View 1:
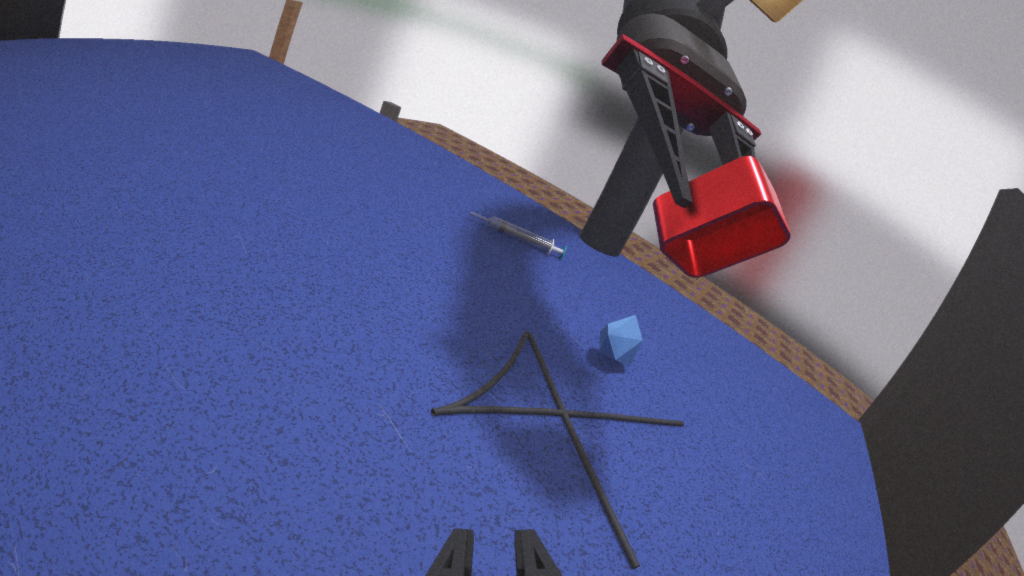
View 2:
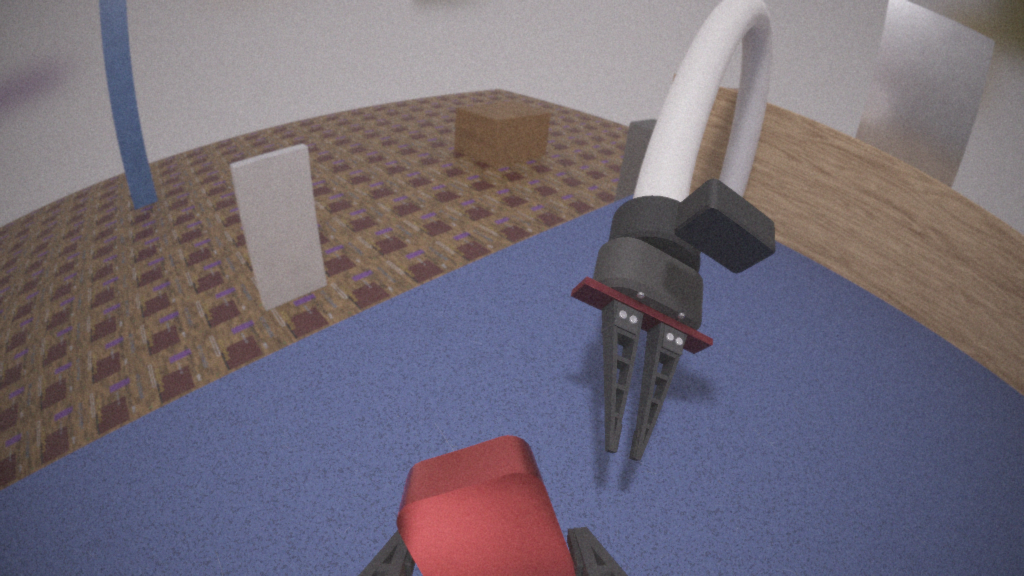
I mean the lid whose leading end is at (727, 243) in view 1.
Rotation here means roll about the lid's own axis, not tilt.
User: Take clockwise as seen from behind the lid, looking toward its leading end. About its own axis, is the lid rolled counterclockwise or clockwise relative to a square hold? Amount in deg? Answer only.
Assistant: 19° counterclockwise
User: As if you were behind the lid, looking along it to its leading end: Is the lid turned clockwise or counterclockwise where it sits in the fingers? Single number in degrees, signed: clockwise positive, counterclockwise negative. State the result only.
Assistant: -19
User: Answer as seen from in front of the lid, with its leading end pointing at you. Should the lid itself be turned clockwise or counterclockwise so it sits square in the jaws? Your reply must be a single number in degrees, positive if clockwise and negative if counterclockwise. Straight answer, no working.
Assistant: -19
